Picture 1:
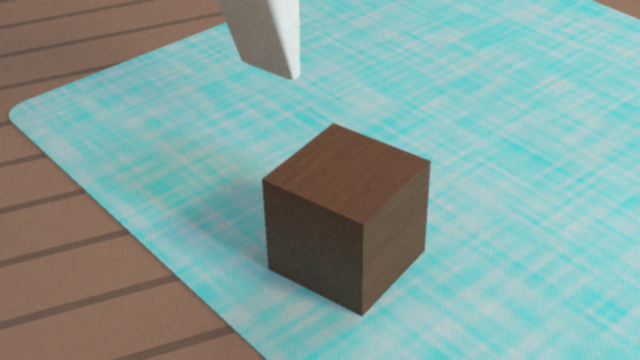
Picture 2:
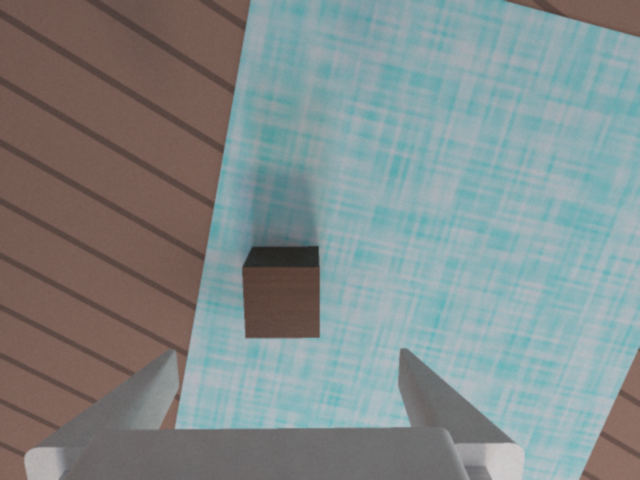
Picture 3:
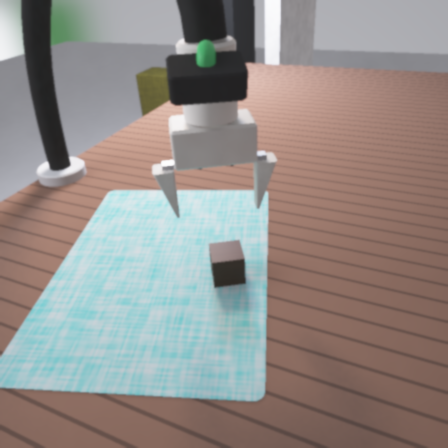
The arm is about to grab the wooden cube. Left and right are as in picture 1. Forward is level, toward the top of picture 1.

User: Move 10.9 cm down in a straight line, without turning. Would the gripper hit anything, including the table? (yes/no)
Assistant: yes
